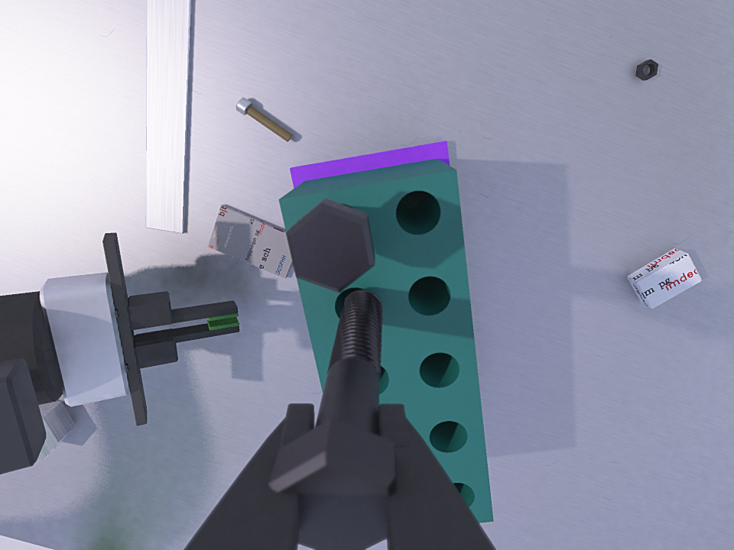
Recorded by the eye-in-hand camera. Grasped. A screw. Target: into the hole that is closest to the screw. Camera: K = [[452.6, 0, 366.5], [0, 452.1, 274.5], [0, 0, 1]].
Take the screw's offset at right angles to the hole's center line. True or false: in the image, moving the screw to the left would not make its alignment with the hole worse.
True

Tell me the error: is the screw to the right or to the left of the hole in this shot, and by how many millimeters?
To the right, 3.6 millimeters

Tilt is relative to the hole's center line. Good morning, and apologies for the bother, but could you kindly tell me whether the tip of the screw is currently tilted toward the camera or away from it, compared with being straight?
Toward

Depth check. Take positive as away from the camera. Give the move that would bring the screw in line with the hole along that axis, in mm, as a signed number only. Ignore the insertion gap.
+2.0

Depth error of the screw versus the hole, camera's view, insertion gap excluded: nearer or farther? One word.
nearer

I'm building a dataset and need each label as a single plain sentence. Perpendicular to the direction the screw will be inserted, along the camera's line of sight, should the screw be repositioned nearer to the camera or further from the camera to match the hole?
It should be repositioned further from the camera.
